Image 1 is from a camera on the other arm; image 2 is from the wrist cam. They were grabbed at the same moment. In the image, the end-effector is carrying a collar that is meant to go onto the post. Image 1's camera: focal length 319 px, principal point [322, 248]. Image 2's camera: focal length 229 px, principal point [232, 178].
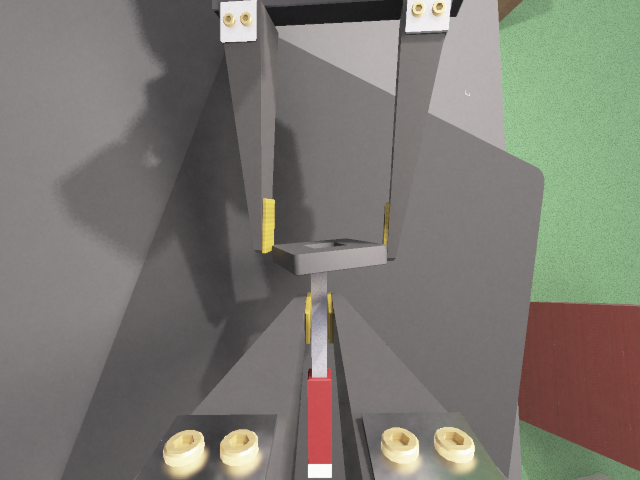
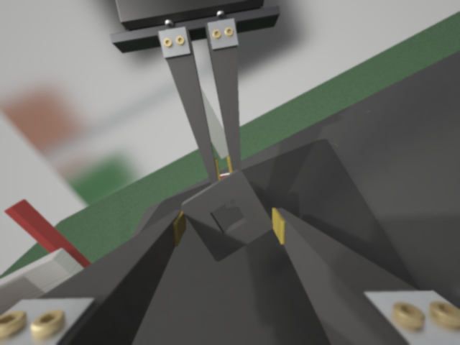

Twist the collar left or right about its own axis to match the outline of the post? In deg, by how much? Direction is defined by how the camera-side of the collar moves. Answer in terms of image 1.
20° left
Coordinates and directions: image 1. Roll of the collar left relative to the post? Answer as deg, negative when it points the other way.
-20
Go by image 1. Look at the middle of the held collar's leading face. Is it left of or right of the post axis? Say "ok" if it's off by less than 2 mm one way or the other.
right
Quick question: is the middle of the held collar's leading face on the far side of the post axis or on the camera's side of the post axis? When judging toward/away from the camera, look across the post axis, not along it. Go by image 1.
far side
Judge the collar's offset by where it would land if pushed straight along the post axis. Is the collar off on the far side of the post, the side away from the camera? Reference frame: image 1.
Yes
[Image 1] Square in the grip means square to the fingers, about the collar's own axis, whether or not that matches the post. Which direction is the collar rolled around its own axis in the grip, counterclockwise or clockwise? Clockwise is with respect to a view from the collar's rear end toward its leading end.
counterclockwise
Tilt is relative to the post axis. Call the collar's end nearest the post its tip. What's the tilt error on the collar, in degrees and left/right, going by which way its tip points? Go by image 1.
3° right
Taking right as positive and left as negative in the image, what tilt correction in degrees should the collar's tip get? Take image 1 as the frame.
-3°
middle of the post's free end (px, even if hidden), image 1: [318, 268]
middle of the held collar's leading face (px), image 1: [325, 262]
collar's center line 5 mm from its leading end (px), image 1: [325, 252]
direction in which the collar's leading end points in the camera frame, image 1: [0.05, 0.99, 0.13]
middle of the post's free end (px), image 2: [230, 202]
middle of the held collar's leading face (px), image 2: [227, 213]
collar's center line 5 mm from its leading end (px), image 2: [228, 215]
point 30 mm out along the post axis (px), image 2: [233, 215]
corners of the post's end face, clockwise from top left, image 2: [224, 197], [234, 195], [236, 206], [226, 208]
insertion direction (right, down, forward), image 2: [-0.06, -0.15, 0.99]
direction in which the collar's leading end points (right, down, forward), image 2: [-0.10, -0.13, 0.99]
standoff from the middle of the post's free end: 1 mm
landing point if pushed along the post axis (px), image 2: [227, 212]
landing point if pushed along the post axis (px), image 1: [325, 265]
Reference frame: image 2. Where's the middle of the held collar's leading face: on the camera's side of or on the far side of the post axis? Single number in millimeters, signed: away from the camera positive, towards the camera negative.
7
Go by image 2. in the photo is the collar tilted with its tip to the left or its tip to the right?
left
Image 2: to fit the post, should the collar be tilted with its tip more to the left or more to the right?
right
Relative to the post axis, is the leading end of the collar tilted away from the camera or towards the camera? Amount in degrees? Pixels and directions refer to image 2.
0°
